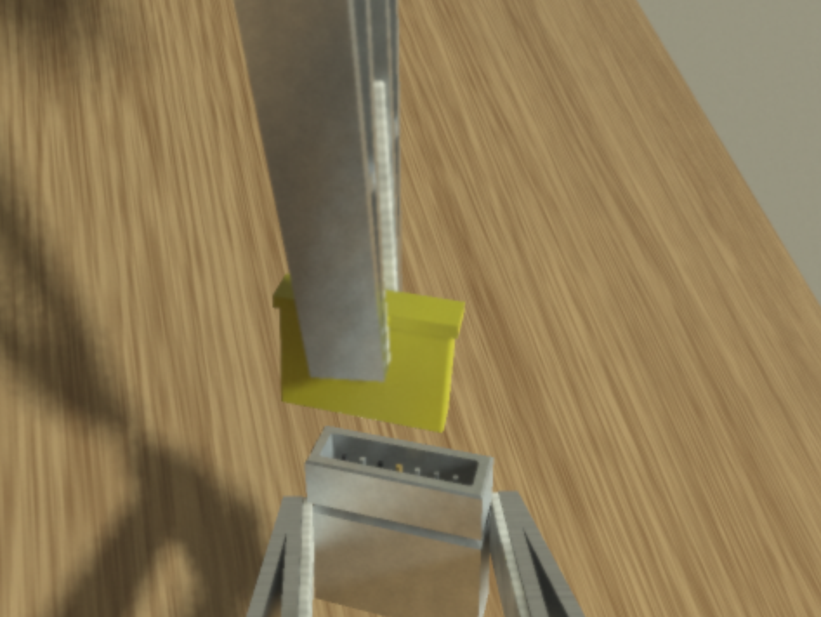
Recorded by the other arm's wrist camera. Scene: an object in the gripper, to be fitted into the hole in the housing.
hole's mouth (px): x=398, y=458
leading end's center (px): x=363, y=406
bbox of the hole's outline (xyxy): [319, 432, 479, 486]
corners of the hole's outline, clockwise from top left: x=331, y=432, x=479, y=460, x=472, y=486, x=319, y=455
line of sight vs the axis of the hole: 49°
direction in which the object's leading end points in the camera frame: [-0.01, 0.88, 0.47]
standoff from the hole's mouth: 12.9 mm
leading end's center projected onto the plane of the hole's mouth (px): x=366, y=474

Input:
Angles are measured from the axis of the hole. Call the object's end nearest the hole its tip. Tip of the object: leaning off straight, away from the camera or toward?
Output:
Away

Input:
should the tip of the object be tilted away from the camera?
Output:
no

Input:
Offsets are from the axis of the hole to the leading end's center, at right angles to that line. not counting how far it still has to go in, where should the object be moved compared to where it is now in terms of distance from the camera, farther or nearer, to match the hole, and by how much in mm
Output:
farther, 3.5 mm

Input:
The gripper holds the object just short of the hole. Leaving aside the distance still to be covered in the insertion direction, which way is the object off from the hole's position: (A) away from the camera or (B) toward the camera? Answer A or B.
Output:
B

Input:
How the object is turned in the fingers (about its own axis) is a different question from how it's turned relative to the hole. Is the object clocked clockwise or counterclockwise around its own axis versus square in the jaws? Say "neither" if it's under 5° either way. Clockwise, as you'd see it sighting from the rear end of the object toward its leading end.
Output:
neither

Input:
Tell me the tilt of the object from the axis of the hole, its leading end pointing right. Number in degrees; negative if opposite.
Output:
-4

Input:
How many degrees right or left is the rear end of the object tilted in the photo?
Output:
4° right.

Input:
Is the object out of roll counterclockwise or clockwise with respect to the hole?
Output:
counterclockwise

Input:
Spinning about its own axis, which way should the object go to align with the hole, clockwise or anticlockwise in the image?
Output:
It should go clockwise.
